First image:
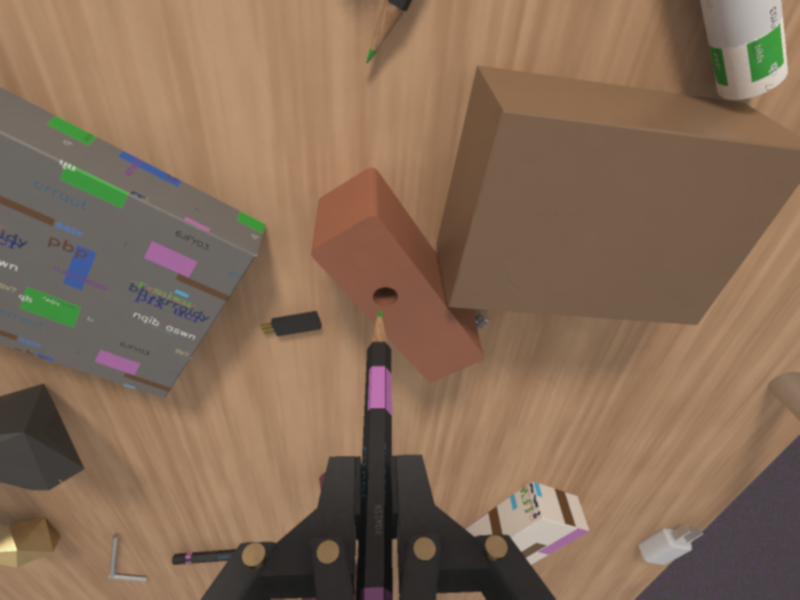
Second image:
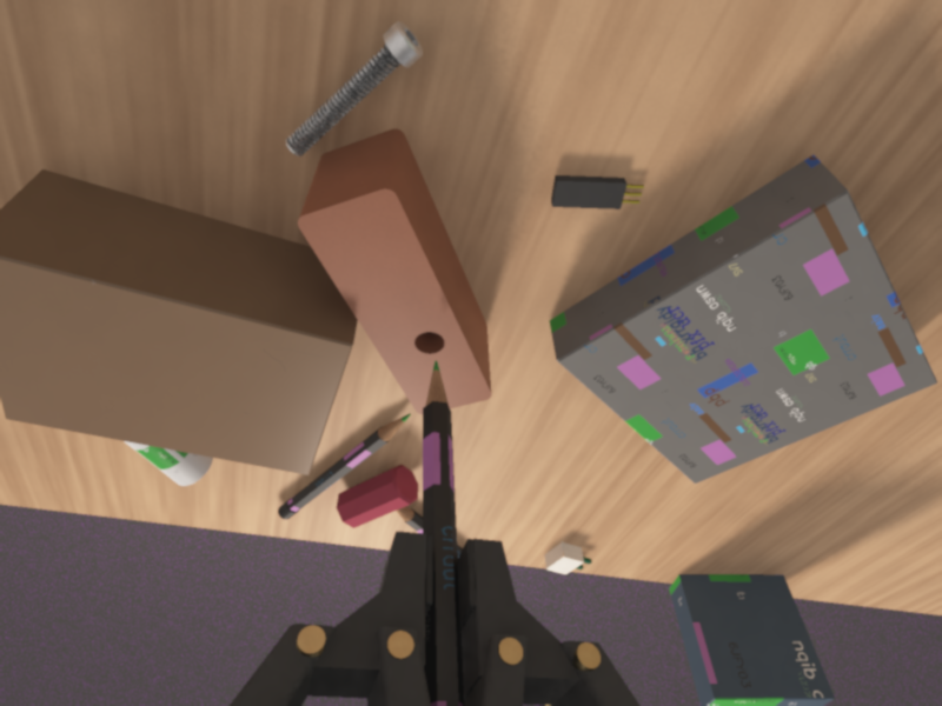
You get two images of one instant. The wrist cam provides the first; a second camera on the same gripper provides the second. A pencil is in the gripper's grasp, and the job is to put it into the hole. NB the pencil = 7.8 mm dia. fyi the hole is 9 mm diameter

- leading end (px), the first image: (379, 310)
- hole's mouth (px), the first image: (385, 296)
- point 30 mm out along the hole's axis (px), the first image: (388, 359)
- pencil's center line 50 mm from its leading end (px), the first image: (377, 435)
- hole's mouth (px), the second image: (429, 343)
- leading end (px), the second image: (436, 361)
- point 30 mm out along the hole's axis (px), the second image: (426, 421)
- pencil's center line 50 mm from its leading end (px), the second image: (439, 516)
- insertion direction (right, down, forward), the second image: [-0.02, -0.70, 0.71]
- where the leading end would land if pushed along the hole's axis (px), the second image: (436, 344)
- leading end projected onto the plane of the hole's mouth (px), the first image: (379, 297)
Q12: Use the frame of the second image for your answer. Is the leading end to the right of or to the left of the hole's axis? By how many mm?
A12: right, 2.1 mm
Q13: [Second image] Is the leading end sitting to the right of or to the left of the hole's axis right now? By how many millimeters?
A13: right, 2.1 mm
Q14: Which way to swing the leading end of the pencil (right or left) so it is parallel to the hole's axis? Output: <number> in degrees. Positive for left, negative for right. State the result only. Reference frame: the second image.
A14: -2
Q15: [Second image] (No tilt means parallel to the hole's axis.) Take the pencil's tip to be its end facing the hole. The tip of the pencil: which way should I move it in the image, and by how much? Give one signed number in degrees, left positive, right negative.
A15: -2°
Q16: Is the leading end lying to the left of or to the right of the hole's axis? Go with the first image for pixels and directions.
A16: left
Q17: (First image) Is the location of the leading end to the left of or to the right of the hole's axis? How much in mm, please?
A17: left, 2.1 mm
